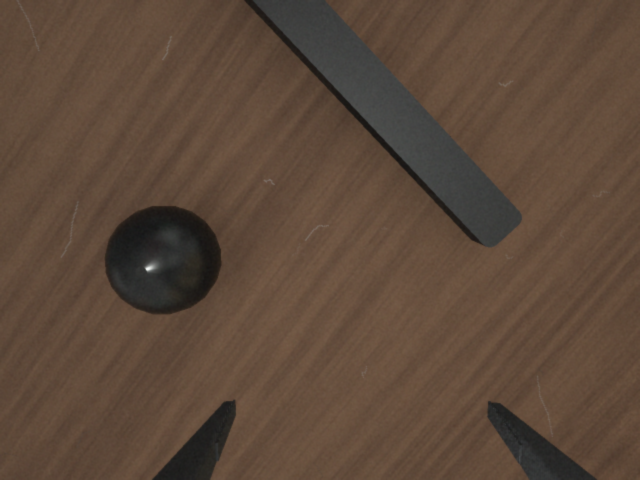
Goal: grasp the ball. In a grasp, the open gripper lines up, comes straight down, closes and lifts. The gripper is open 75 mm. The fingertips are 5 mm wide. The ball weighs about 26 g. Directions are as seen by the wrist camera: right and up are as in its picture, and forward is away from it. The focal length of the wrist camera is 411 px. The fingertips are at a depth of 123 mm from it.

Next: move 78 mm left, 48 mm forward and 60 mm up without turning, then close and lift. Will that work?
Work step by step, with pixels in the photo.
Open fingertips: (71, 215) and (251, 215)
Their height above the table: 14 mm
Way in: clear.
The fingers overlap it by 24 mm from their tips.
They only catch its edge, so the first finger pushes it aside.
Answer: No
